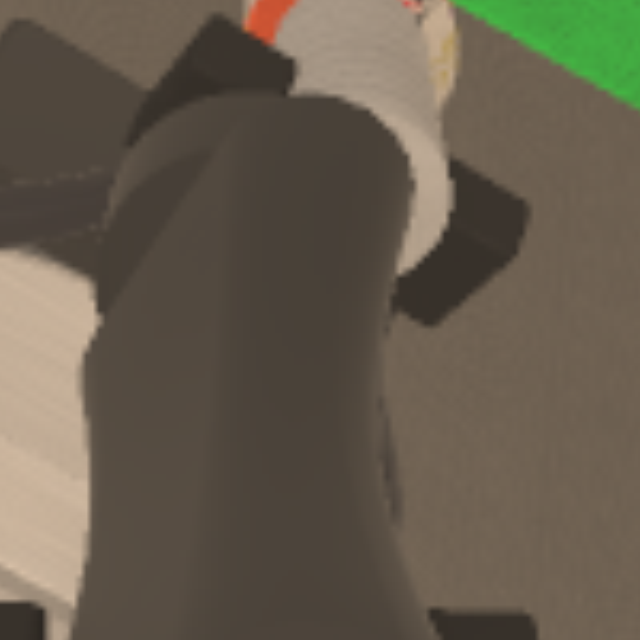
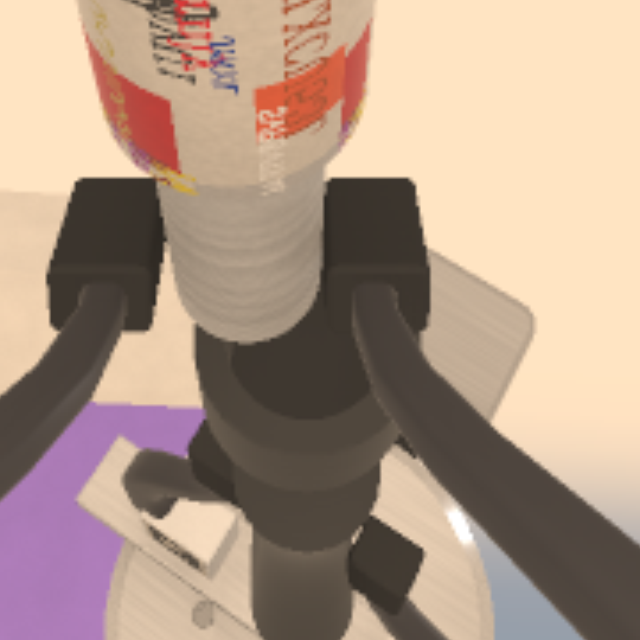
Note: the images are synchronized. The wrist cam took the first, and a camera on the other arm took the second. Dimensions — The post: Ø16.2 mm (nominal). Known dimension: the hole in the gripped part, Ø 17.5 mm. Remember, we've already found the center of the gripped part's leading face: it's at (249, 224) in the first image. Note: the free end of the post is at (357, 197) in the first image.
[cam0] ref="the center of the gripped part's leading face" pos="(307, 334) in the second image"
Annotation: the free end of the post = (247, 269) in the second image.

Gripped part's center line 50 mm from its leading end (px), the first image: (227, 515)
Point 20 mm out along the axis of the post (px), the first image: (362, 291)
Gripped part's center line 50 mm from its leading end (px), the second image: (303, 464)
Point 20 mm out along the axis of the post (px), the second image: (252, 334)
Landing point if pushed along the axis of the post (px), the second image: (307, 333)
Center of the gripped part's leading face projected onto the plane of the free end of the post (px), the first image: (249, 223)
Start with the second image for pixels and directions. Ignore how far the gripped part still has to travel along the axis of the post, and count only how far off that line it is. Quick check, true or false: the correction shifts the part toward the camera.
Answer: False
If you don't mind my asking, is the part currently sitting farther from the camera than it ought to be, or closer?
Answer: closer
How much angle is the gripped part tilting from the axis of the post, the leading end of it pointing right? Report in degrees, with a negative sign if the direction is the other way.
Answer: 0
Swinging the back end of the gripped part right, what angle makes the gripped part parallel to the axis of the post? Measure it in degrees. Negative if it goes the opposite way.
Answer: 0
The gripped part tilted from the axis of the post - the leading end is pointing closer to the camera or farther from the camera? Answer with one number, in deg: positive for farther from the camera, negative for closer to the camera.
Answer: 0
